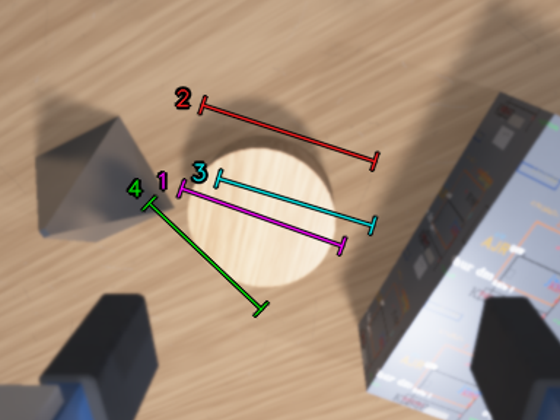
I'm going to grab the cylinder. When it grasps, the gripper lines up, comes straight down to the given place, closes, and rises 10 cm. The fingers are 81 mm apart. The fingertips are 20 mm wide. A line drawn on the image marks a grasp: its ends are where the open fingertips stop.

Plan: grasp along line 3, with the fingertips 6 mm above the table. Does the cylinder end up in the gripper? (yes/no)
no
